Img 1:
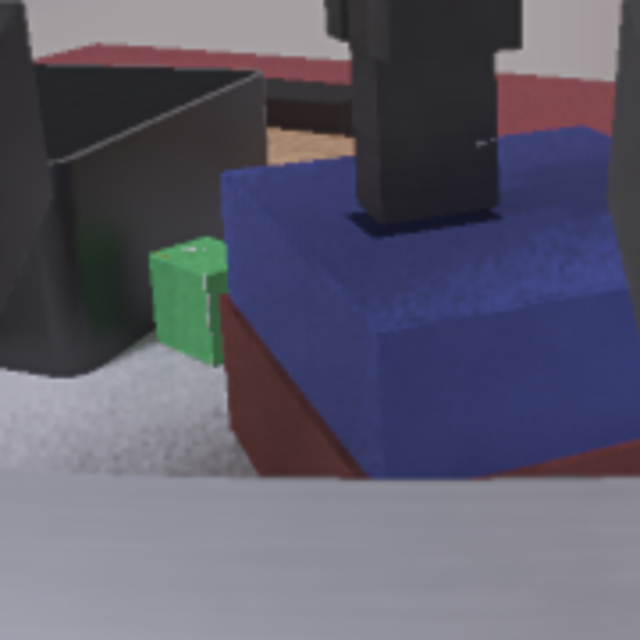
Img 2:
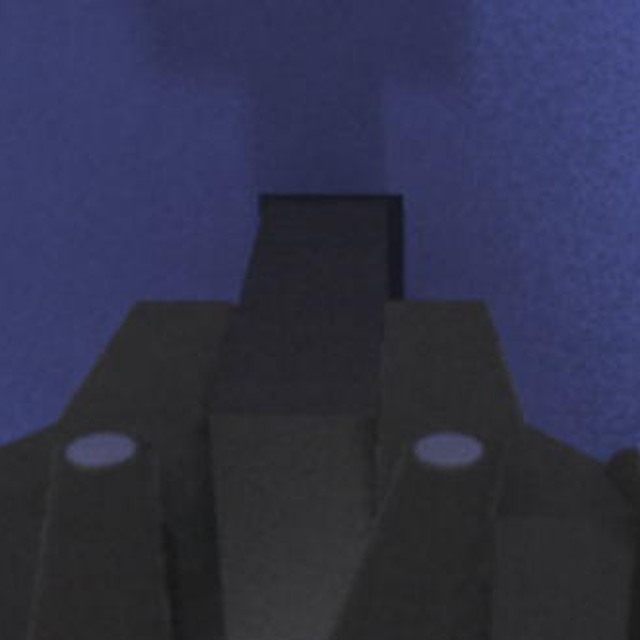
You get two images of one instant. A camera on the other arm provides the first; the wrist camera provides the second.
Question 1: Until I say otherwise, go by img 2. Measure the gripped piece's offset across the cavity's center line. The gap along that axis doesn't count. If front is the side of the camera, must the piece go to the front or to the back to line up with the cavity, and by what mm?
To the back, 1 mm.
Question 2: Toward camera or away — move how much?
1 mm away from the camera.
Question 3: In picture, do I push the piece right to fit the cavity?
Yes
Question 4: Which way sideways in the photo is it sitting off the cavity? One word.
left
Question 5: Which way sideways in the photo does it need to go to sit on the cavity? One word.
right
